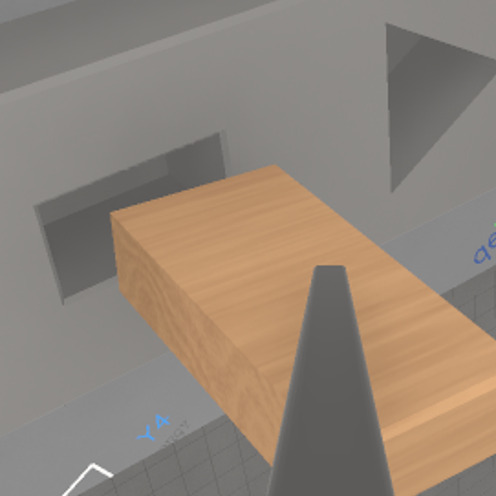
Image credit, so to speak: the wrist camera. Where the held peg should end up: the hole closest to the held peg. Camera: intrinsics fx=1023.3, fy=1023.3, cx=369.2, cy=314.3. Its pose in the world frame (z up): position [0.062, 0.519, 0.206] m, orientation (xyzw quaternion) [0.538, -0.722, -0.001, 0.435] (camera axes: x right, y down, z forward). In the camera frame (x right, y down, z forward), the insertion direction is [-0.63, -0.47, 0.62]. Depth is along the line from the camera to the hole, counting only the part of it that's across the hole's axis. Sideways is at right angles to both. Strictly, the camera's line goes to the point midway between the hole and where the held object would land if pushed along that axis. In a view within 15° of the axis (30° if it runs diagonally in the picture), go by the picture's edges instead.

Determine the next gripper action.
Tilt the held peg's back end 3 deg up in the image, pivoting on its tip. Roll it 5 deg counterclockwise, as seen from its back end. Shift the held peg 5.2 mm down in the image and 5.1 mm closer to the camera. Then guide it straight in.
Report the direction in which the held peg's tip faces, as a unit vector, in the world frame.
[0.03, -0.05, -1.00]
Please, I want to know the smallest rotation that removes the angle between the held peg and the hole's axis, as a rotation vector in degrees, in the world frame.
[3, 2, 0]
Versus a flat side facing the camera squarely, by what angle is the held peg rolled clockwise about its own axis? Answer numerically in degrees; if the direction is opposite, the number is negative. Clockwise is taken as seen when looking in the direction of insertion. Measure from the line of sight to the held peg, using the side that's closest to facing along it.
35
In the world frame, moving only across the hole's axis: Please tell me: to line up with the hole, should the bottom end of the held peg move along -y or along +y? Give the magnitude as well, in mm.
7.1 mm +y
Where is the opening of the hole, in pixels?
(145, 217)
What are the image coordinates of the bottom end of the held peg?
(195, 223)
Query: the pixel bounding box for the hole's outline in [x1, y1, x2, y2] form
[39, 134, 235, 301]
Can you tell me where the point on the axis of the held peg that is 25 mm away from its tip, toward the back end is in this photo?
(262, 287)
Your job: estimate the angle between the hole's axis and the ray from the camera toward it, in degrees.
39
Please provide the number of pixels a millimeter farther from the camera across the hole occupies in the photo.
4.1
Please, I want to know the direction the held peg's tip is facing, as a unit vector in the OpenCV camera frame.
[-0.59, -0.51, 0.63]
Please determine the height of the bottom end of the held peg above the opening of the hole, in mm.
6.7
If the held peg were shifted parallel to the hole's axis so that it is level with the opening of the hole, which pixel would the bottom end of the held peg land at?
(178, 209)
